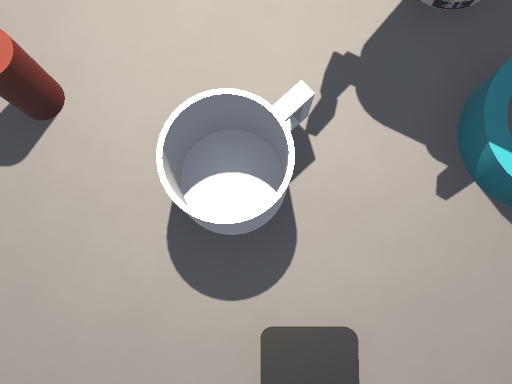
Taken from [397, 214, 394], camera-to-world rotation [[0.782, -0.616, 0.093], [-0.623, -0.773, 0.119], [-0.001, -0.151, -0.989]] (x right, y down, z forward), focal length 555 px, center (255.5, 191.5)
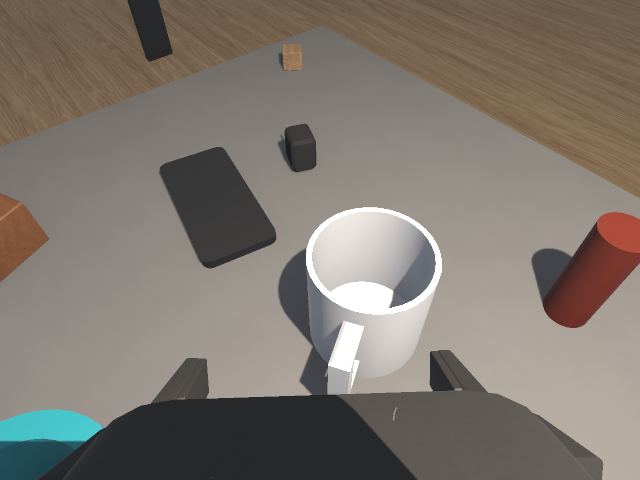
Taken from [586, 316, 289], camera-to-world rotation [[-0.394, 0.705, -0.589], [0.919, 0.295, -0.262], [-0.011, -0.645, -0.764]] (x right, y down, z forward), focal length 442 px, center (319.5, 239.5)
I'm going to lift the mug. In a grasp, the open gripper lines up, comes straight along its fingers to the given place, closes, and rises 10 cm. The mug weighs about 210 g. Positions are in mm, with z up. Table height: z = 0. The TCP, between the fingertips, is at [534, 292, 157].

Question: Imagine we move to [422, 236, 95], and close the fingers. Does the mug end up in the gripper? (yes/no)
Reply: no

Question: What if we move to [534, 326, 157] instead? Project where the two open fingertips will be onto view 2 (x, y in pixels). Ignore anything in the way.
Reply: [307, 418] and [543, 410]

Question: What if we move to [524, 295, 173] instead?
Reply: [222, 326] and [455, 319]
